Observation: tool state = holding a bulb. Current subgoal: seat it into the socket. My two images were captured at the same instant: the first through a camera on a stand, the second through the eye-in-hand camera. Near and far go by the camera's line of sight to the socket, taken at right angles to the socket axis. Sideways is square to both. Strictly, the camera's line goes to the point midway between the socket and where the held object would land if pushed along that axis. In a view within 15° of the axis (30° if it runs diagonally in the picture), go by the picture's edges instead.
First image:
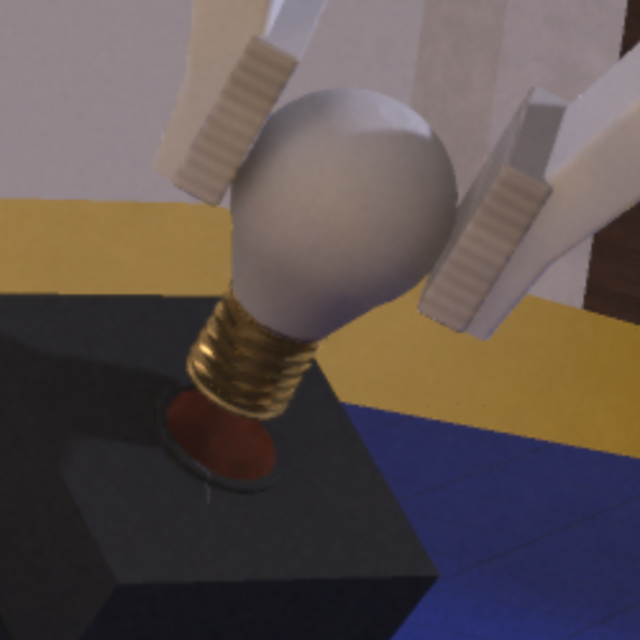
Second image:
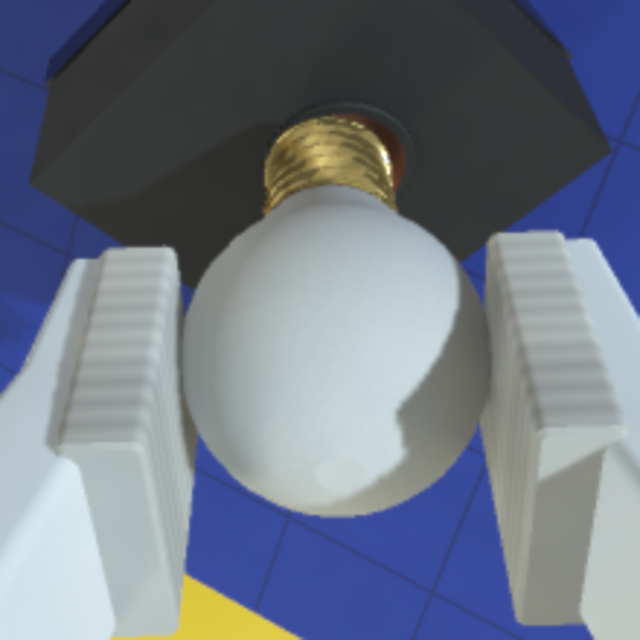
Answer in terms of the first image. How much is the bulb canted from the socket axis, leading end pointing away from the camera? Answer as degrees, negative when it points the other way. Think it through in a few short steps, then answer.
If it were straight, the bulb would be seen about 54° from end-on
It's seen about 58° from end-on
Its back end leans 58 - 54 = 4° farther from the camera, so its leading end points closer to the camera
So: -4

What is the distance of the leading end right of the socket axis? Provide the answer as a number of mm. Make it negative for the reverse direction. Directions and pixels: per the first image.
-2.7

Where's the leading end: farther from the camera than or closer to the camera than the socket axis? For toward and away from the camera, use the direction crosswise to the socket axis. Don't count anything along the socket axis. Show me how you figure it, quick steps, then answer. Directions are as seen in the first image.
The first image: leading end at (234, 385), socket at (221, 435)
The second image: leading end at (327, 167), socket at (340, 168)
Let g be the gap along the axis, d the offset away from the first image's camera, and s the offset to the right in the first image
s ≈ -2.7 mm
In the first image it looks 7.3 mm out along the axis: 0.8 g + 0.6 d = 7.3
In the second image it looks -0.3 mm out along the axis: 0.6 g - 0.78 d + 0.17 s = -0.3
Solving: g = 5.9 mm, d = 4.3 mm
So: Farther

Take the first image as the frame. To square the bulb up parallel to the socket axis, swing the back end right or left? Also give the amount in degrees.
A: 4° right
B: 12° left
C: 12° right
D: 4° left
A

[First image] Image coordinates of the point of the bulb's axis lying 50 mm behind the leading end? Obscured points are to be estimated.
(383, 131)

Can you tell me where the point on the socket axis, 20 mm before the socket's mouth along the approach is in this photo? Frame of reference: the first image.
(283, 346)

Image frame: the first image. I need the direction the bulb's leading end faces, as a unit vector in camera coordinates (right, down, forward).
[-0.33, 0.73, 0.60]

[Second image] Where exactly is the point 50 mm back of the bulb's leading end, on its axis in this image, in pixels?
(339, 448)

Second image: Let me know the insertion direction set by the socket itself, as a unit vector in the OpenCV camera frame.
[-0.05, -0.62, 0.78]

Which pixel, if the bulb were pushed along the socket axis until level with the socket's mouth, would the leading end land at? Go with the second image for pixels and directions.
(324, 142)

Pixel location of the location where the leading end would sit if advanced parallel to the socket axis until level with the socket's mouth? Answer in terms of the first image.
(216, 410)

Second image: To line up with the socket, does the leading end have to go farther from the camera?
Yes

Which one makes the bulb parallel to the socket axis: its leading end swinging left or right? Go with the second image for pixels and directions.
Left
